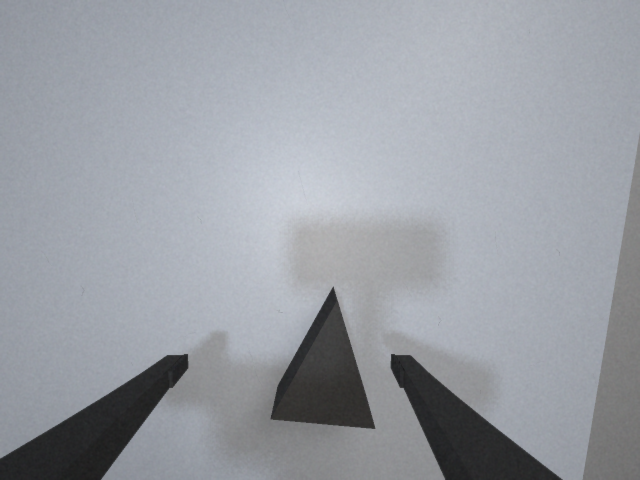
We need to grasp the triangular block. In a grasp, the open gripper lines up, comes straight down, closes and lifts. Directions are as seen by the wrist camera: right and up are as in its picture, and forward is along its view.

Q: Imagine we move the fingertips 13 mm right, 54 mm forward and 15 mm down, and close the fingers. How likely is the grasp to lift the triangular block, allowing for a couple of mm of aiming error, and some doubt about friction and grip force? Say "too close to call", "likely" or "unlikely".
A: likely

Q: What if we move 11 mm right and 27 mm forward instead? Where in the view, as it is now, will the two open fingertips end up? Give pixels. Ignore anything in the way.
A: [232, 341] and [401, 341]

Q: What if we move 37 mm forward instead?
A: [215, 335] and [376, 335]
